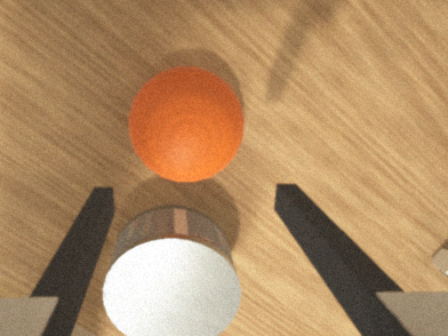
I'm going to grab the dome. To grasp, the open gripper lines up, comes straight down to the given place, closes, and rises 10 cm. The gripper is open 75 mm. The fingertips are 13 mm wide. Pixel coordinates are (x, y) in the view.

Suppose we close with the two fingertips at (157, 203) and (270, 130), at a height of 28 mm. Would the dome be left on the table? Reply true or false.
true
